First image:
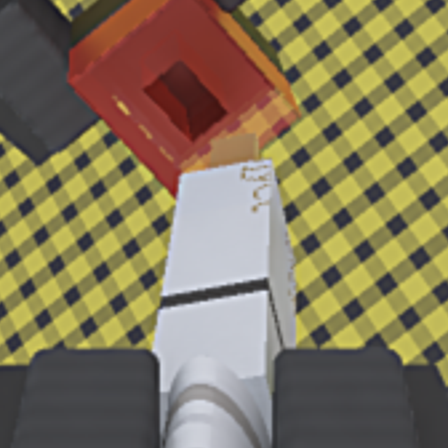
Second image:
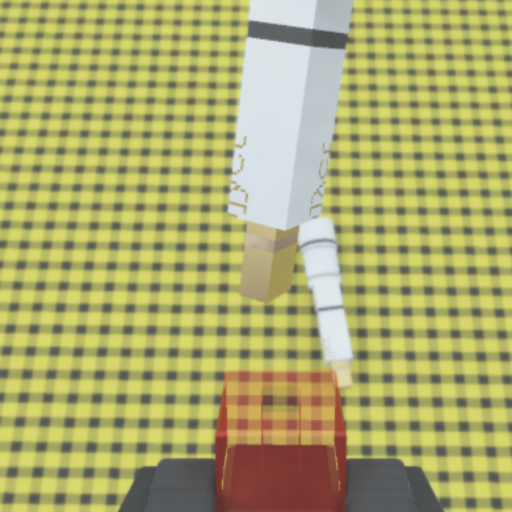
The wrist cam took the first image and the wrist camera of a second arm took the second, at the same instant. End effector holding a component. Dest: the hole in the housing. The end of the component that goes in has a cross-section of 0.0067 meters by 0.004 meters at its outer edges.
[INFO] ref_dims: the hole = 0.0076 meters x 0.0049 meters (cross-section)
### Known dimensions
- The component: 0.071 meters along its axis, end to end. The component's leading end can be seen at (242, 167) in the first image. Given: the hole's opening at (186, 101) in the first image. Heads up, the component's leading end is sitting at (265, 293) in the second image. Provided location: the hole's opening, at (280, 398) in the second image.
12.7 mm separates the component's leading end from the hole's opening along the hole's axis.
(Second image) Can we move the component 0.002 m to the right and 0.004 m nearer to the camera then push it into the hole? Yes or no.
No. Tilt the component's back end 7° to the left and 2° further from the camera, pivoting on its tip. Roll it 27° anticlockwise, as seen from its back end. Then make that move, and guide it straight in.
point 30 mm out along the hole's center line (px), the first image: (207, 224)
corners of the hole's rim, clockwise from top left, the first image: (142, 89), (180, 58), (229, 113), (191, 143)
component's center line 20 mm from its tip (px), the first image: (234, 274)
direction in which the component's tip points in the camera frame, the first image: [0.03, -0.30, 0.95]
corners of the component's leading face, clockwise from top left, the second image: (238, 295), (263, 282), (290, 290), (266, 304)
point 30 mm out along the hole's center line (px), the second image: (280, 162)
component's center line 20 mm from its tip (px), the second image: (285, 137)
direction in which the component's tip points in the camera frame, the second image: [-0.13, 0.93, 0.34]
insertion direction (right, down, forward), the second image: [0.00, 0.95, 0.31]
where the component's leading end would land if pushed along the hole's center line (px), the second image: (265, 383)
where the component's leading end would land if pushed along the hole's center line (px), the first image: (230, 120)

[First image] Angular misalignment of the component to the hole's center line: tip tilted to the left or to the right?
right

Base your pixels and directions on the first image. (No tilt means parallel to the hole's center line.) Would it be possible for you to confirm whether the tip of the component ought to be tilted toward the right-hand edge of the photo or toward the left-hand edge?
It ought to be tilted toward the left-hand edge.
